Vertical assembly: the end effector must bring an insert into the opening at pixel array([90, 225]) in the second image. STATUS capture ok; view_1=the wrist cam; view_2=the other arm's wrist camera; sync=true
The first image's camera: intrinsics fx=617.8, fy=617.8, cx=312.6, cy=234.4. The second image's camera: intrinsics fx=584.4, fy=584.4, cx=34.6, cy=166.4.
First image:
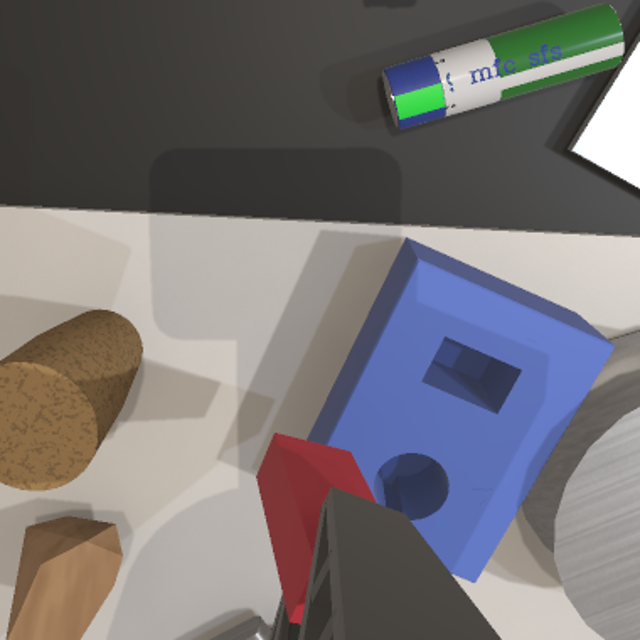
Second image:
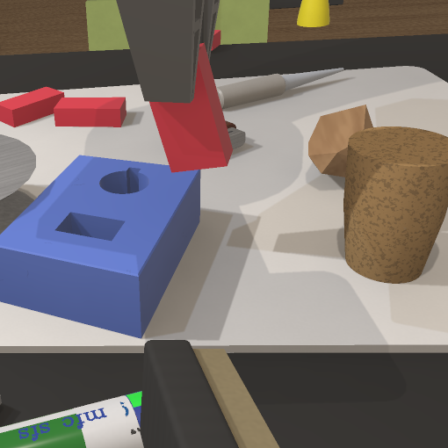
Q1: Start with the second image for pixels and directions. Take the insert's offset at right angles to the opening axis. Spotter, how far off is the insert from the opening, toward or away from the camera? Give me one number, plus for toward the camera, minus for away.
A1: -17.4 mm

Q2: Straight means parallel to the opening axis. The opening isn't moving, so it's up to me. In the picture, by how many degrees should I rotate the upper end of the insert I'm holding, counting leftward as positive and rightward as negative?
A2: -14.8°

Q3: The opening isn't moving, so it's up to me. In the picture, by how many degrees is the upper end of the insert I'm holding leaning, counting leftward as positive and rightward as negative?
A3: 14.8°

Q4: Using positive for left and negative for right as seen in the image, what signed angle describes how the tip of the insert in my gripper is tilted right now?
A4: -14.8°

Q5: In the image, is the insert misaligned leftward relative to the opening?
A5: No
